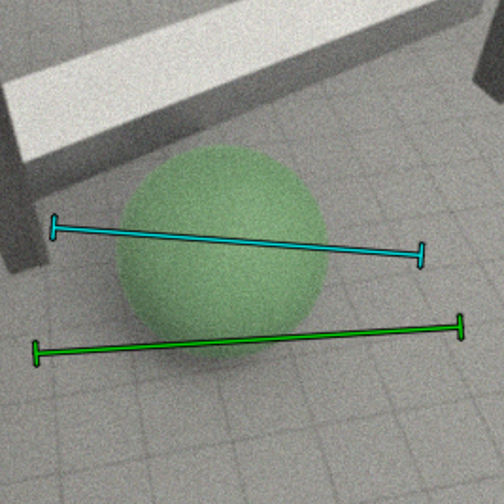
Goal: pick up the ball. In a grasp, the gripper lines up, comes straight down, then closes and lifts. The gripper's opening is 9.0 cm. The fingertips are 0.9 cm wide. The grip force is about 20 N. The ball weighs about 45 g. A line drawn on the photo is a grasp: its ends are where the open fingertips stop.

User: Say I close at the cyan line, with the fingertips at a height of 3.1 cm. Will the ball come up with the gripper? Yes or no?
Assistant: Yes
